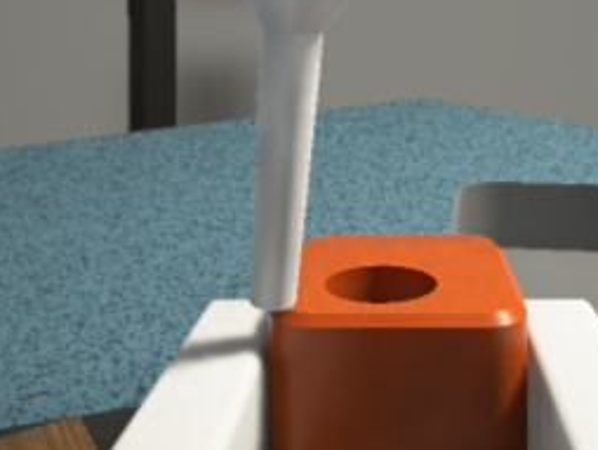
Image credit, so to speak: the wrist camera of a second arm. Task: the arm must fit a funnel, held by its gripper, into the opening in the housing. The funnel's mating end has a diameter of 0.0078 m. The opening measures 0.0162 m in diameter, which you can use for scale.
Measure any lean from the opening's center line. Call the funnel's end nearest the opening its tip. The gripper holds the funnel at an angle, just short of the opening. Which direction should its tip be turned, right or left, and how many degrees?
Right, 4 degrees

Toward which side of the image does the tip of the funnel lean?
Left

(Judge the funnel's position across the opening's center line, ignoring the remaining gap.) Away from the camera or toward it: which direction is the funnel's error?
Toward the camera.

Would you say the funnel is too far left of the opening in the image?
Yes

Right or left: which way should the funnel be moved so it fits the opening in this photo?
right

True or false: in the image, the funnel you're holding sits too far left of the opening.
True

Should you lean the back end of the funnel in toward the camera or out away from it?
away
